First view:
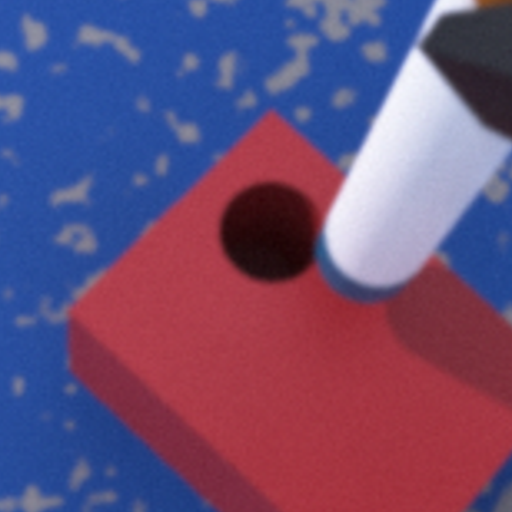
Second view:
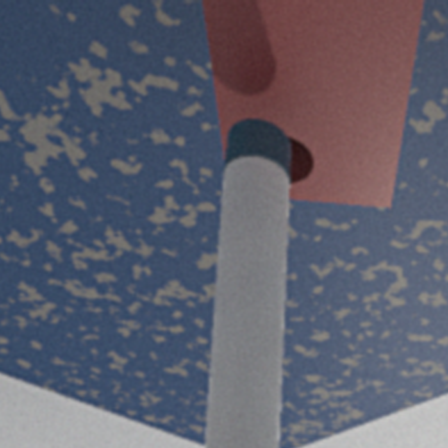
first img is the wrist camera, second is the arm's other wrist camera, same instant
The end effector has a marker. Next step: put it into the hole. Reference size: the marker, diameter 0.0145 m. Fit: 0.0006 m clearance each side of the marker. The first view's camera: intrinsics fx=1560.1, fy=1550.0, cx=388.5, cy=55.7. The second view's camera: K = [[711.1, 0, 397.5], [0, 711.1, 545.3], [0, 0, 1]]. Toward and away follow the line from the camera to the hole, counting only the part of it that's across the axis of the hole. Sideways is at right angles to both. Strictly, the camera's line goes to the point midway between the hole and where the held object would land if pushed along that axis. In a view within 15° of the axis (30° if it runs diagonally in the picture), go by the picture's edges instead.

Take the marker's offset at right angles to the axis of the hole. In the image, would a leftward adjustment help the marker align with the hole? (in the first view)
Yes

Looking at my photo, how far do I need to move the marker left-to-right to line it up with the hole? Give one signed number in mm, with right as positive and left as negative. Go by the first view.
-13.7 mm
